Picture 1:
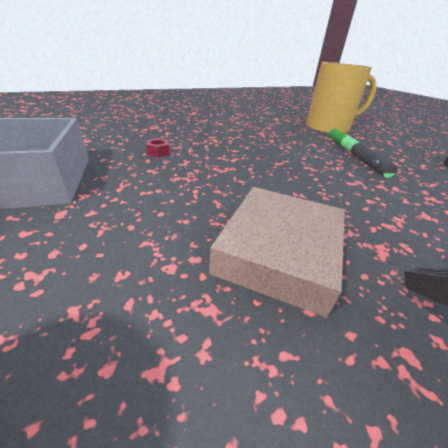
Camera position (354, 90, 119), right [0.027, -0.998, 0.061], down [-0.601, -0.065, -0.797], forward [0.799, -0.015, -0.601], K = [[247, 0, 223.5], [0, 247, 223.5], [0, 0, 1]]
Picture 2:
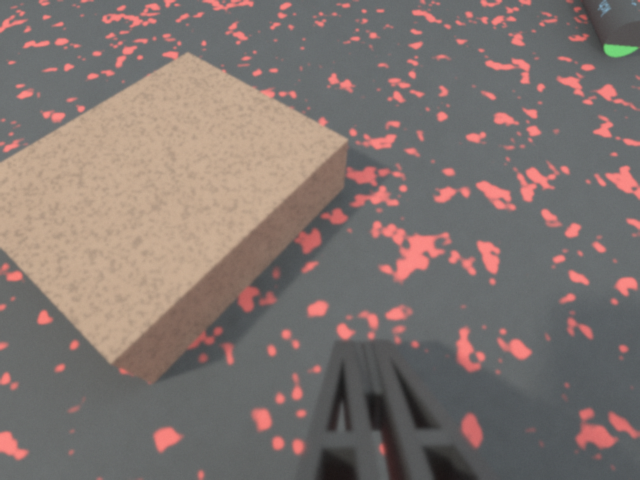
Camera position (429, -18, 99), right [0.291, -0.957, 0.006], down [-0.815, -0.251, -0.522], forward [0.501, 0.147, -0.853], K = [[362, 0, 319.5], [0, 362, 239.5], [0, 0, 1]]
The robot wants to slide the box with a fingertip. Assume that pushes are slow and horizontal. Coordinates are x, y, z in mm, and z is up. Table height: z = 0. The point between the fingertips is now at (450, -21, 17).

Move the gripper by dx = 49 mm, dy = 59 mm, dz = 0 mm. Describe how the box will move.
It slides, and turns counterclockwise by about 25° (seen from above).

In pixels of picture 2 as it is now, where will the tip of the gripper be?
(215, 149)

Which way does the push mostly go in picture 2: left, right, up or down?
up

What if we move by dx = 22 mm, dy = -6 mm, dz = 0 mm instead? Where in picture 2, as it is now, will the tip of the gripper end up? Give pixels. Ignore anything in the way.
(406, 280)
